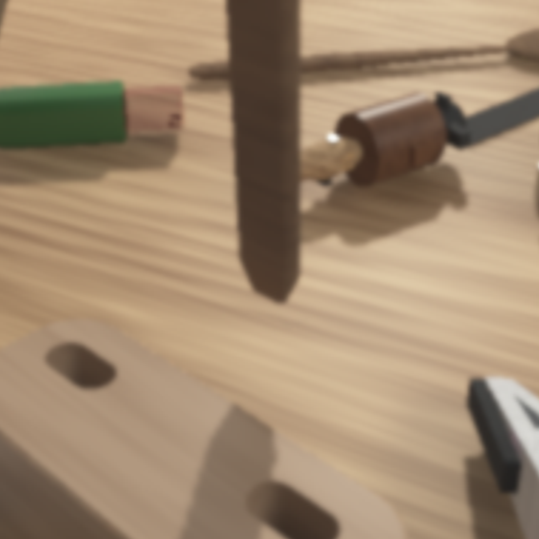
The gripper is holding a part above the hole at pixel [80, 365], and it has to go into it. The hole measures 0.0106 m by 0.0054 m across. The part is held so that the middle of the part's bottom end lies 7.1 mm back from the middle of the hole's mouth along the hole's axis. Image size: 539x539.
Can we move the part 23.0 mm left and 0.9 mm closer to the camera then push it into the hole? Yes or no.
No. Swing the part's top 8 degrees farther from the camera, pivoting on its lower end. Twist it 5 degrees clockwise, as seen from its top. Then make that move, and push it straight in.
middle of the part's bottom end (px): [269, 293]
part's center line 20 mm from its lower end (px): [266, 149]
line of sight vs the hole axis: 53 degrees
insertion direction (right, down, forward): [0.04, 0.83, 0.56]
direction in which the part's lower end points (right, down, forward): [0.05, 0.75, 0.66]
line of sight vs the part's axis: 48 degrees
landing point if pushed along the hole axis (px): [271, 342]
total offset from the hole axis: 23.0 mm
